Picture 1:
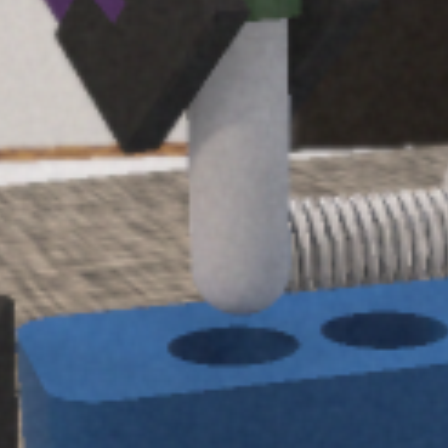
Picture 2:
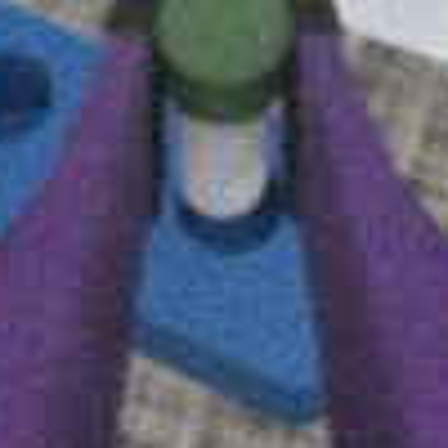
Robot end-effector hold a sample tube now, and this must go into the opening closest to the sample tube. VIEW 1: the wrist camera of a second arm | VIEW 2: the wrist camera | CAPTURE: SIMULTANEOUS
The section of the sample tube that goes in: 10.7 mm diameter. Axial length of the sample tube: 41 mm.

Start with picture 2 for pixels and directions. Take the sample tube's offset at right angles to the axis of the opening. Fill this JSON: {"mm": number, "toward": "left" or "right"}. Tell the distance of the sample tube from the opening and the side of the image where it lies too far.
{"mm": 1, "toward": "left"}
